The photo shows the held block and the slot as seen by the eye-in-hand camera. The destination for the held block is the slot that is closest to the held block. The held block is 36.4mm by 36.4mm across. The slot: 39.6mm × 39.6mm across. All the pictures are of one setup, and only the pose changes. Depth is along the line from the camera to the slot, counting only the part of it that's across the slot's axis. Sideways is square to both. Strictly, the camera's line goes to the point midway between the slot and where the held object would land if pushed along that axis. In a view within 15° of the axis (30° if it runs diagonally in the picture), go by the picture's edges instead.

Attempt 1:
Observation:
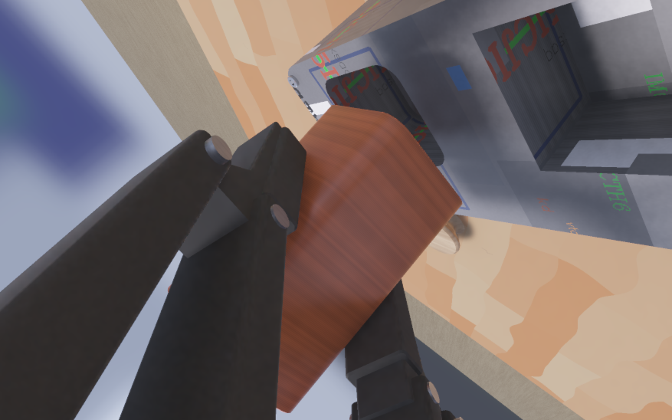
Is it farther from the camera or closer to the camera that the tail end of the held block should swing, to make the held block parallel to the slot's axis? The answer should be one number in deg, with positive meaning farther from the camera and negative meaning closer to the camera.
-11.9
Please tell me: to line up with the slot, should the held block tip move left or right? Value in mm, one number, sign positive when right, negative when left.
-9.5
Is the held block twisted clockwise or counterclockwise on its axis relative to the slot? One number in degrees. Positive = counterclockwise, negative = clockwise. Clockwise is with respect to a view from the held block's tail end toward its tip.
-4.6
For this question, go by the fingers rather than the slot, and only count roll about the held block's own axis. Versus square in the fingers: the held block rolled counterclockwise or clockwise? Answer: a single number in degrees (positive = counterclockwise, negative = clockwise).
-5.5
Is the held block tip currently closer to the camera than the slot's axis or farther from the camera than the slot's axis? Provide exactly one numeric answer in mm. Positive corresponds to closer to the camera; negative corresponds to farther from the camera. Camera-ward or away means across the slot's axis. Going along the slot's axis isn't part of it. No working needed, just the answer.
18.9
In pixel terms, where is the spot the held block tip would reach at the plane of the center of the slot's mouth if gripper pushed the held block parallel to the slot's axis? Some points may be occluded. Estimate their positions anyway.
[425, 118]

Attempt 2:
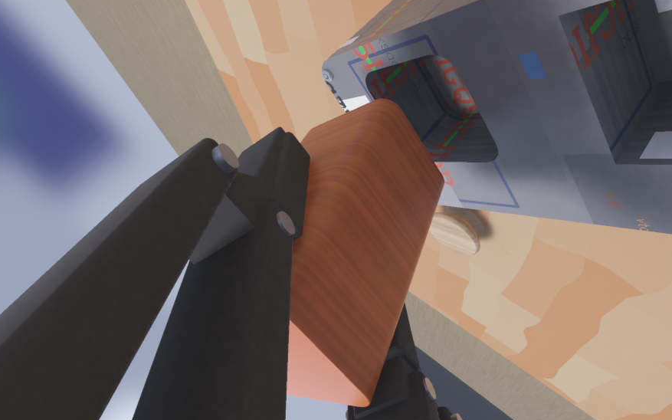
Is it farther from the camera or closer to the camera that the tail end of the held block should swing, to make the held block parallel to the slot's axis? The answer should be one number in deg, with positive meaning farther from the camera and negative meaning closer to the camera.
20.5
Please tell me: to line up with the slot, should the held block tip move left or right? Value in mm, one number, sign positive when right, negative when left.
3.3
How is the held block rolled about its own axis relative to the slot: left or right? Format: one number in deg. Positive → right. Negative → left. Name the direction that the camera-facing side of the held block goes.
-0.9
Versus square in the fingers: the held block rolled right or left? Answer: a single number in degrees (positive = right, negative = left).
0.0
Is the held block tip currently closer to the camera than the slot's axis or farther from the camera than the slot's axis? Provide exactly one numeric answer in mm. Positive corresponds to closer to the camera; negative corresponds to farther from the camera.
-6.8
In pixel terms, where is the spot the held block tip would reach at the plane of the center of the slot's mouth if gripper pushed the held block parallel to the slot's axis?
[411, 118]

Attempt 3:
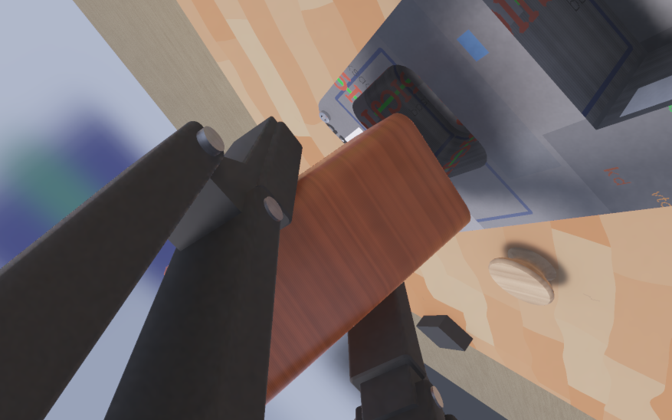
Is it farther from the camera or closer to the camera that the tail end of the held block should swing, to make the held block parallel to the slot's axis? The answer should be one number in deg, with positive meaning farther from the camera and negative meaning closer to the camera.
1.9
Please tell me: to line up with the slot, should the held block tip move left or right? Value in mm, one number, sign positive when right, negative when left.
-7.6
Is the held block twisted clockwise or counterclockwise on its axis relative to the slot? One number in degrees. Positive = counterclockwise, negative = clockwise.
-3.1
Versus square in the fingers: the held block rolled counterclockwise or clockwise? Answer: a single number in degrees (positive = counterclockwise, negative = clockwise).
14.8
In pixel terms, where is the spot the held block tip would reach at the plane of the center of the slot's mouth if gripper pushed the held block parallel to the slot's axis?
[432, 145]

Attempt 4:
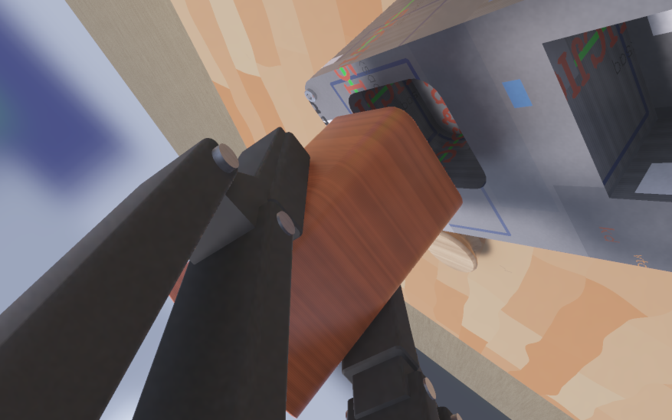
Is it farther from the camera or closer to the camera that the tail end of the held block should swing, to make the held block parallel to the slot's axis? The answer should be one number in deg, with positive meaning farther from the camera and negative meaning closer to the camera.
0.0
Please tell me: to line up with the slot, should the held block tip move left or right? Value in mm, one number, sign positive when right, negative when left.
0.0
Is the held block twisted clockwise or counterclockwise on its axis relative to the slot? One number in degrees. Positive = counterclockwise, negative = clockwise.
0.0
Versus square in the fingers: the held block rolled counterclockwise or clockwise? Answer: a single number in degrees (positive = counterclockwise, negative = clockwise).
0.0
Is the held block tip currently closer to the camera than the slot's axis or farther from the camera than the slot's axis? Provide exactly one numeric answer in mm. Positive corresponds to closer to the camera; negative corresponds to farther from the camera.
0.0
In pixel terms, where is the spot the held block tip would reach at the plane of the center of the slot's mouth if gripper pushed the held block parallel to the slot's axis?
[412, 139]

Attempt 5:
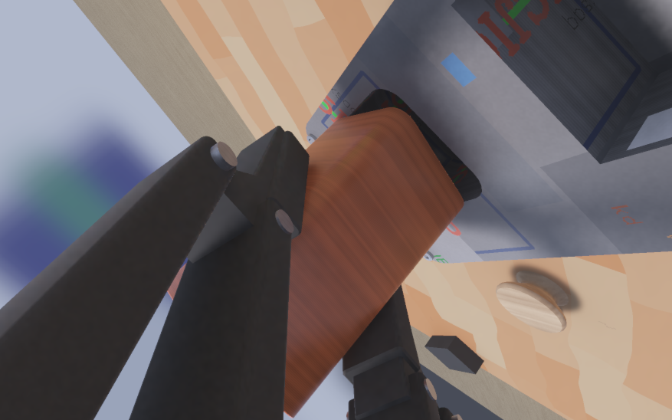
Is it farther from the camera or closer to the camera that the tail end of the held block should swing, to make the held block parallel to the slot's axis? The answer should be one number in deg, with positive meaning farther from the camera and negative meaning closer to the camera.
0.1
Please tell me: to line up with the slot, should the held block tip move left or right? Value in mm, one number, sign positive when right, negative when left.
0.8
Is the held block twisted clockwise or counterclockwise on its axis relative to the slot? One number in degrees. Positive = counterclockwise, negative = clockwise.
-17.8
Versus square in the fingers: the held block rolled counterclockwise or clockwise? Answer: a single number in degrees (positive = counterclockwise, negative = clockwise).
1.9
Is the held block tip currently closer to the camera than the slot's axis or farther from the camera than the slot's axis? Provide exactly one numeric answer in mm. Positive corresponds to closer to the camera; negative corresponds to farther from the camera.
-3.0
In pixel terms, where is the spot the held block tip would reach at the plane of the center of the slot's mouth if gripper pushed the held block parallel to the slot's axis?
[396, 160]

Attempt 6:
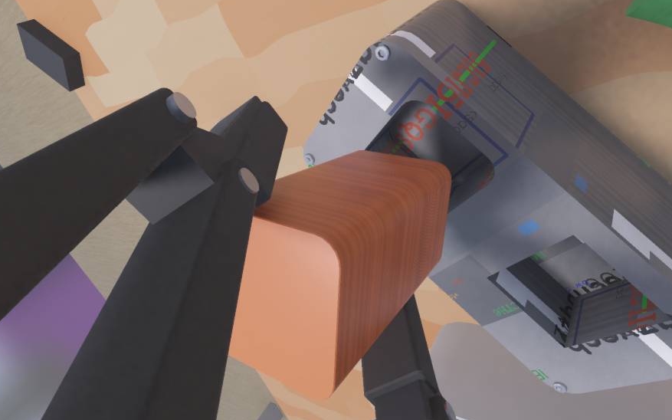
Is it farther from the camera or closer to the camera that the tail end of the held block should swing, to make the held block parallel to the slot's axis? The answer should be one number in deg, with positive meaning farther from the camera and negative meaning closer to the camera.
17.6
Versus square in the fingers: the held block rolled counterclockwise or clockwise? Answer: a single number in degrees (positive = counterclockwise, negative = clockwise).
-28.9
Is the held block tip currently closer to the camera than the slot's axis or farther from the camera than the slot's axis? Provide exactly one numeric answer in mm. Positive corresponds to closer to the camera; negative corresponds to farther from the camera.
-5.4
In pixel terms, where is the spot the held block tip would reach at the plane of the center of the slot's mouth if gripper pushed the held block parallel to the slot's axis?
[417, 175]
